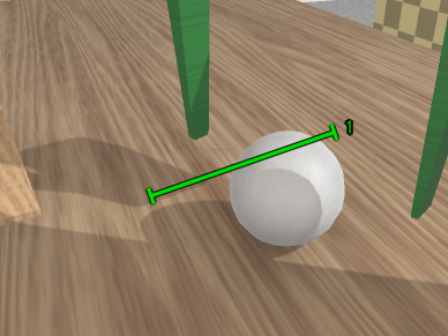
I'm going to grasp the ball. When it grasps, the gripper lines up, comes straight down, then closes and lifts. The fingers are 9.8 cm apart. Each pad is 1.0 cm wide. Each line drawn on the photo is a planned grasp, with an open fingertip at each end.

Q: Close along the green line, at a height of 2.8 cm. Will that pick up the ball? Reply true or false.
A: false
